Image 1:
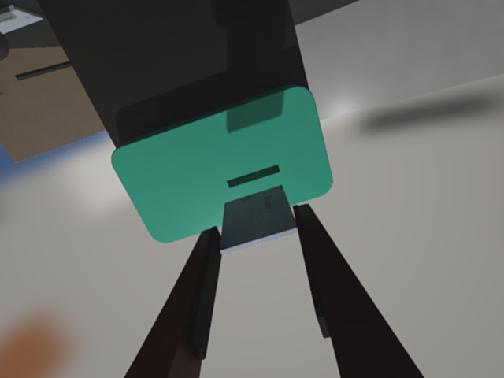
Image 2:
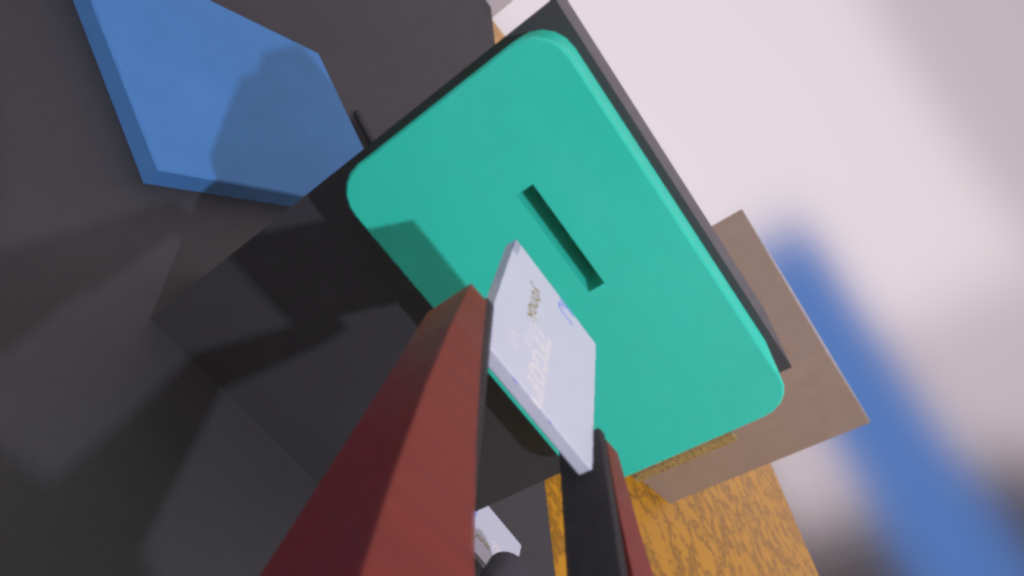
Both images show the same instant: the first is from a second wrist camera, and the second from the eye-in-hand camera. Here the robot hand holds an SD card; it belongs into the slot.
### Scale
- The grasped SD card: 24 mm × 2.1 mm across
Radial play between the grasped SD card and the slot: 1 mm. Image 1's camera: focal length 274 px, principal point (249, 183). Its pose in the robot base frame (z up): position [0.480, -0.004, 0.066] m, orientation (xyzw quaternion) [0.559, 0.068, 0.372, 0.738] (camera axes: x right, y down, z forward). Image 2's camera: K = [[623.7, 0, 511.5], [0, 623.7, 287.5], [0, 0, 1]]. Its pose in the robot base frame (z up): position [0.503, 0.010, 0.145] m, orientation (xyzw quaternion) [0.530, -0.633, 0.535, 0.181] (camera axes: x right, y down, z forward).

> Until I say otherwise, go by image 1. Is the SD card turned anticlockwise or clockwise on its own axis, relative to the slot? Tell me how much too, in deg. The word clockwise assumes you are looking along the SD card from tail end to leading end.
0°
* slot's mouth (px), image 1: (253, 176)
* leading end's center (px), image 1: (253, 195)
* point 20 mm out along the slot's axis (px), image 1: (255, 193)
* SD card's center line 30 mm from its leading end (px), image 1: (258, 237)
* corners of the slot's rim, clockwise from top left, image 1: (226, 180), (278, 164), (280, 171), (229, 188)
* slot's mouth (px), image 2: (561, 240)
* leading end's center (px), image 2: (552, 295)
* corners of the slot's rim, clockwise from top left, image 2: (516, 195), (532, 184), (604, 283), (588, 292)
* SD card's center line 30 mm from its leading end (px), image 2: (534, 400)
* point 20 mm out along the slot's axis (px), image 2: (554, 282)
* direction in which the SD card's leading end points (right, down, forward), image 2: [0.13, -0.44, 0.89]
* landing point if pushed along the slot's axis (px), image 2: (560, 244)
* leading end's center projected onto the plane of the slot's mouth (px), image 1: (251, 175)
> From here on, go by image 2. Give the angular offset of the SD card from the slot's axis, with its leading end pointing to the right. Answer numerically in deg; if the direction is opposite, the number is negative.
0
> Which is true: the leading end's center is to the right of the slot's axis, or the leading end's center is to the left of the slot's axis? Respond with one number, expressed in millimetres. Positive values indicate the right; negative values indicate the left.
-0.1
